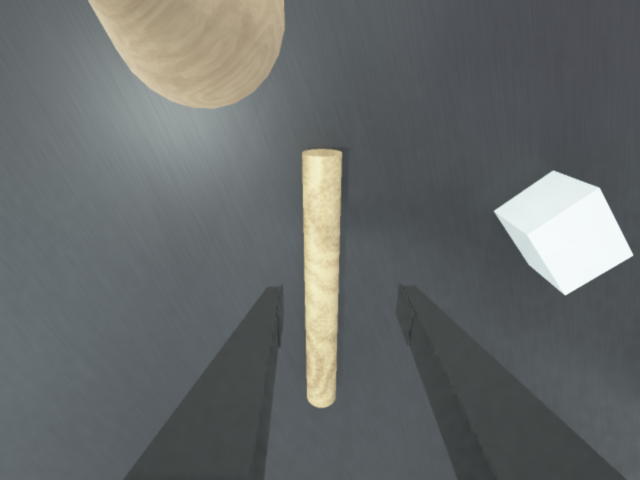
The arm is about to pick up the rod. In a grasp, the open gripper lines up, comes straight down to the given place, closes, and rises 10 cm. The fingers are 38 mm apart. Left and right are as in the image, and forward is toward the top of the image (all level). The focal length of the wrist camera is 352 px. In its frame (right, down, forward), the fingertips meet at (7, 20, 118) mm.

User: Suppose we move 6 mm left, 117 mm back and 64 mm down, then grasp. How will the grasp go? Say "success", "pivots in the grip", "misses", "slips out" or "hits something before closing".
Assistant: success

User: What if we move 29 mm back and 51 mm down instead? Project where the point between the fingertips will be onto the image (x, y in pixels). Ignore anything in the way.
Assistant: (330, 289)

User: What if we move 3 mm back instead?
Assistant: (340, 306)

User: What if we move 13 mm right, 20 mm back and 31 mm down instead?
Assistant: (363, 298)
